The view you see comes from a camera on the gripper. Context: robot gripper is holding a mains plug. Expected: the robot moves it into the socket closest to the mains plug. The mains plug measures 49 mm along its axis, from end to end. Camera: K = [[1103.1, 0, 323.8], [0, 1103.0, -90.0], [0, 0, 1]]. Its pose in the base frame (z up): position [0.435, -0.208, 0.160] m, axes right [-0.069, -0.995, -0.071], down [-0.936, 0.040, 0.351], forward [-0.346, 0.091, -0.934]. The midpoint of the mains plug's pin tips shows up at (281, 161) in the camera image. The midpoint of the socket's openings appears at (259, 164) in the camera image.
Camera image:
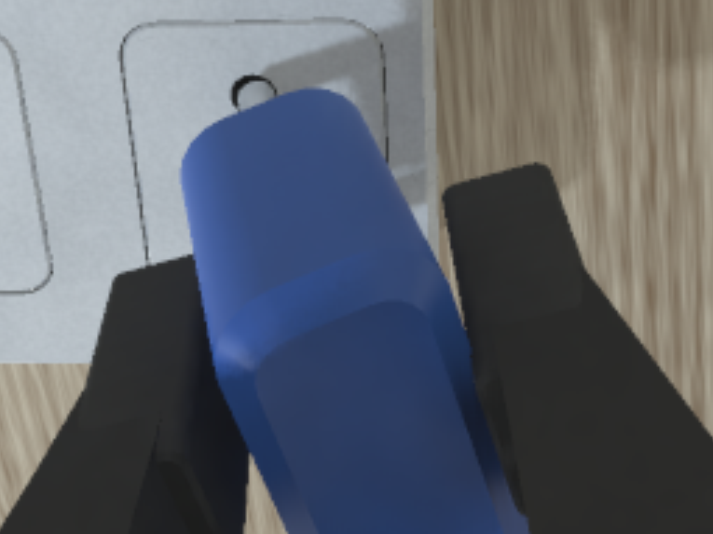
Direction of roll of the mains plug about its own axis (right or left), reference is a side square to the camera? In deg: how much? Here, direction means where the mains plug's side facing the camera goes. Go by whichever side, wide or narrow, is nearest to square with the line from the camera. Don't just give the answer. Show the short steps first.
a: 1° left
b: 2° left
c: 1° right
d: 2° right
Across its leading end, its midline runs from (264, 167) to (297, 154)
Square to the camera, that would run from (264, 167) to (297, 155)
So it's rolled about 2° left
Answer: b

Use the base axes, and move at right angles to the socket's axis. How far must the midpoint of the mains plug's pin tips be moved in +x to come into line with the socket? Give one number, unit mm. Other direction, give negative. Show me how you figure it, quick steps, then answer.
Move right ≈ -2.4 mm, along [-0.26, -0.97, 0.00]
Move away from the camera ≈ 1.9 mm, along [-0.97, 0.26, 0.00]
x: -2.4 × -0.26 + 1.9 × -0.97 = -1.2 mm
Answer: -1.2

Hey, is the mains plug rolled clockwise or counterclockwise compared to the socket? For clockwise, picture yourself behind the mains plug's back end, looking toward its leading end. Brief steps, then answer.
Across its leading end, its midline runs from (264, 167) to (297, 154)
Matched to the socket, that would run from (263, 164) to (298, 158)
So it's rolled about 14° counterclockwise
Answer: Counterclockwise

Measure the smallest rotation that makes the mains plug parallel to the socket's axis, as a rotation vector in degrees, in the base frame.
[-17, -1, 0]

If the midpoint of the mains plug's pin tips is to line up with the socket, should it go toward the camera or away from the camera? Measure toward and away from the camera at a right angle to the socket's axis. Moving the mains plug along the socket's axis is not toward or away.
Away

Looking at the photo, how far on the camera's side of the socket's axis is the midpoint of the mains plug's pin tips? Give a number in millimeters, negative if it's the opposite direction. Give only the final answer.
1.9

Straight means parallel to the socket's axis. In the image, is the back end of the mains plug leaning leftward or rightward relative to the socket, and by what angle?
Rightward, 16°

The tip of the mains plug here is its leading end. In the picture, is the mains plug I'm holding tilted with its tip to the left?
Yes

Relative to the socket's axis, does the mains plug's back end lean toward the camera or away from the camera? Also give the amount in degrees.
Toward, 5°

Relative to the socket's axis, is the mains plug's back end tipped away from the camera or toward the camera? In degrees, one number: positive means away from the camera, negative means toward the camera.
-5

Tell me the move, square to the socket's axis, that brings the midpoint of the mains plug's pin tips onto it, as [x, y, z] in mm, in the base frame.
[-1.2, 2.8, 0.0]

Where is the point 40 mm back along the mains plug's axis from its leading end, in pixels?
(366, 406)

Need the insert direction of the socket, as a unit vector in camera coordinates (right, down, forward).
[0.07, -0.35, 0.93]

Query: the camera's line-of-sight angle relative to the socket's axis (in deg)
34°

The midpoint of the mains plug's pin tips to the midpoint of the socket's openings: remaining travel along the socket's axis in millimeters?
1.2 mm

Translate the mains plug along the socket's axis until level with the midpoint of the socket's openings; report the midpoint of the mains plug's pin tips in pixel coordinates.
(282, 155)

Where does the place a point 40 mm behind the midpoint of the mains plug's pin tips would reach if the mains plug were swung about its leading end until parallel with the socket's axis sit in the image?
(230, 425)
